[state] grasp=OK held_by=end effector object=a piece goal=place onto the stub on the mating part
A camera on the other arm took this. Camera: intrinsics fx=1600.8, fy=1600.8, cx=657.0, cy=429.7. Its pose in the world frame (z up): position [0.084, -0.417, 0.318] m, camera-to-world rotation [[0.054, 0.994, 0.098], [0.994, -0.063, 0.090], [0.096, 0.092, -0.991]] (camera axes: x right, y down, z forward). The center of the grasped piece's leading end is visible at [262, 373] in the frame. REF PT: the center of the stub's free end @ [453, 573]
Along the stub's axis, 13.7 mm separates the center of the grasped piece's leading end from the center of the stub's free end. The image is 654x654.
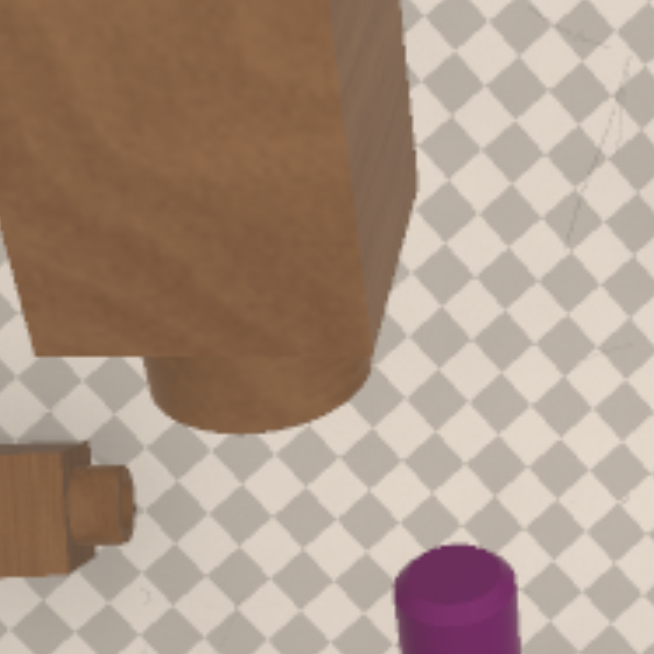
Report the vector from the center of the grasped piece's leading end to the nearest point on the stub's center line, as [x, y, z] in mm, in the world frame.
[3.1, 12.0, 5.5]
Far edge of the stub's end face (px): [448, 544]
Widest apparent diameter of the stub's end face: 94 px
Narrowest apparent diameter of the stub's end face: 60 px
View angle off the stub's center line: 50°
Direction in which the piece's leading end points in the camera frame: [0.00, 0.82, 0.58]
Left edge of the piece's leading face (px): [150, 387]
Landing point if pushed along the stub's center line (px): [288, 530]

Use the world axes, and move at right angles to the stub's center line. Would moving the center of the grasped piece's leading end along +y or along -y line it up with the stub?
+y
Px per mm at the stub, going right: 14.2

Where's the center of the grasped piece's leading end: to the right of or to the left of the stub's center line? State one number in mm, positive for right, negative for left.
-11.2

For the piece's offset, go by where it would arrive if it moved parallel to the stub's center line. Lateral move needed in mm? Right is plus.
11.2 mm

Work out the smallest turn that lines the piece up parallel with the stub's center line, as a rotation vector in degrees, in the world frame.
[0, 0, 0]

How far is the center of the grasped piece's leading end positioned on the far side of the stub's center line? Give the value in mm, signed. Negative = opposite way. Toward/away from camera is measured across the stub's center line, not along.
+7.7

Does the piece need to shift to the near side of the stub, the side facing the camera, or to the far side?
near
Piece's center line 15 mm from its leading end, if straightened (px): [229, 174]

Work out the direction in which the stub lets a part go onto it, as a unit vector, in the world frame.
[0.87, 0.00, -0.49]
